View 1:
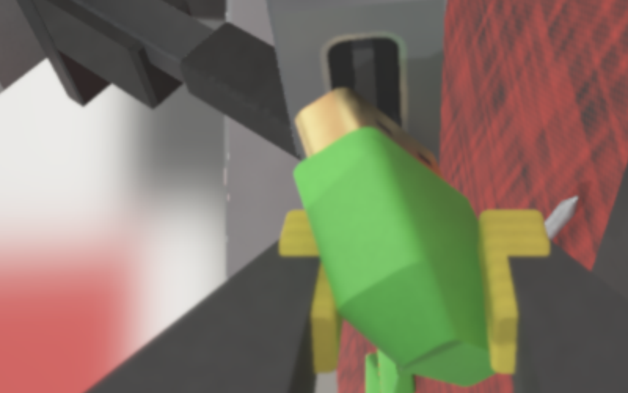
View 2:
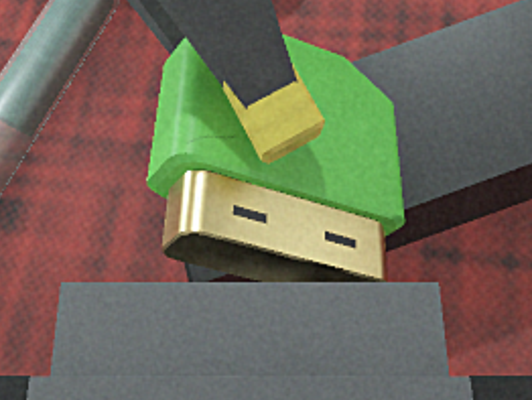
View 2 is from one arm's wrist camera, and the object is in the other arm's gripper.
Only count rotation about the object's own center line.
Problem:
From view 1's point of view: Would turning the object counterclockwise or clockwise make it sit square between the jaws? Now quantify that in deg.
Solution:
clockwise, 27°

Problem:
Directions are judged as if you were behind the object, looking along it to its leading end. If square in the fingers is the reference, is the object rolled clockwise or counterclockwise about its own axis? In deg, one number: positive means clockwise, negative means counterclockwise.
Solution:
-27
